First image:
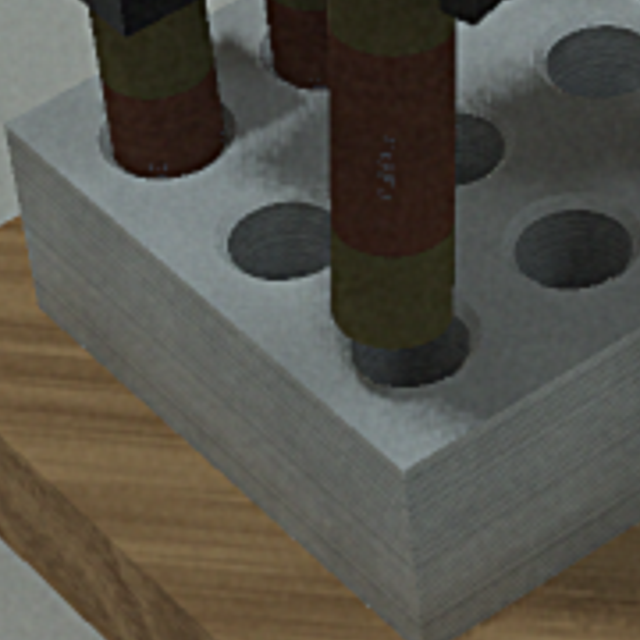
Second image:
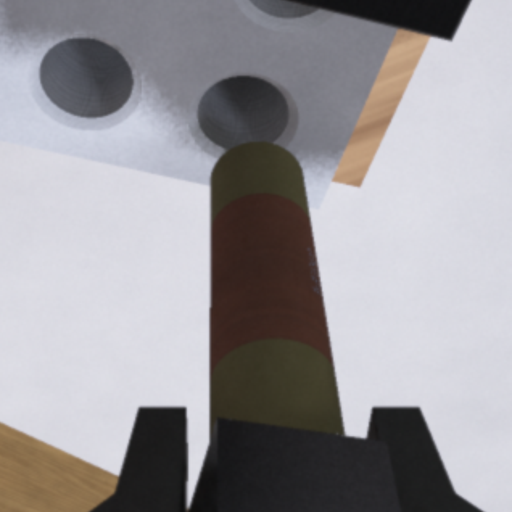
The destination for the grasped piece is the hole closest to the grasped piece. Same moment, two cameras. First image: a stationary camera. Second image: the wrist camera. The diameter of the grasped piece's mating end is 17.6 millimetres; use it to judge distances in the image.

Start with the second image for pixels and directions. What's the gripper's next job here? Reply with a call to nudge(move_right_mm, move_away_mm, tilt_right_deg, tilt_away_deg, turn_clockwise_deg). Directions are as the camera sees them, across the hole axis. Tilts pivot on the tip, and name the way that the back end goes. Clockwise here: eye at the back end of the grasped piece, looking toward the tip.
nudge(-2.6, -6.1, -2, 5, 0)
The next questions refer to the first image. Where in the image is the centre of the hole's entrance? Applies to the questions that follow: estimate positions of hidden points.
(409, 336)
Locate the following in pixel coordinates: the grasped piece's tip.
(392, 309)
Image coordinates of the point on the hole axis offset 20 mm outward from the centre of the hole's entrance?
(398, 235)
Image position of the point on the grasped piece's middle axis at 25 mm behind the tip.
(392, 172)
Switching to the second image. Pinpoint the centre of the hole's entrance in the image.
(243, 120)
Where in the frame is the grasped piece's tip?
(256, 182)
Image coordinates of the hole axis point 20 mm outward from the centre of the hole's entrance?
(242, 184)
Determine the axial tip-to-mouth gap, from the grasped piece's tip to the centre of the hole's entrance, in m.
0.0116
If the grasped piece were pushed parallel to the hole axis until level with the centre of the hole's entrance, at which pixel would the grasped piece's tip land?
(256, 145)
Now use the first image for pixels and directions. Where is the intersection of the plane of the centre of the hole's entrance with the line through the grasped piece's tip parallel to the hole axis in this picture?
(399, 367)
